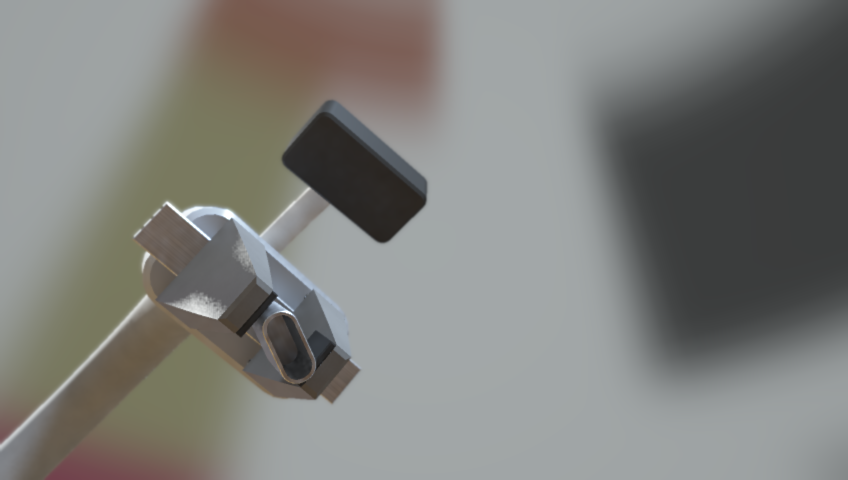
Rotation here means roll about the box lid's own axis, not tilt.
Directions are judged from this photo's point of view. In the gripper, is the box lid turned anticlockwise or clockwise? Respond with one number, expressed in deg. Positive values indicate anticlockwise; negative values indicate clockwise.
-24
